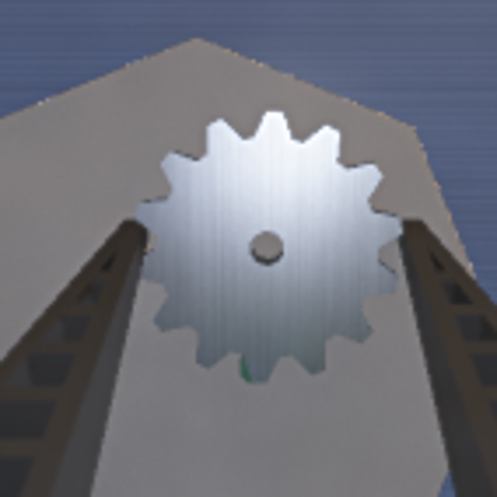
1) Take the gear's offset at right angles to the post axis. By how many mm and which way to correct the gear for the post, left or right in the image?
2.7 mm left
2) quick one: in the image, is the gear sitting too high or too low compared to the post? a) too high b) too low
a
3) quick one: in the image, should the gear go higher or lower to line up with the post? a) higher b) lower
b
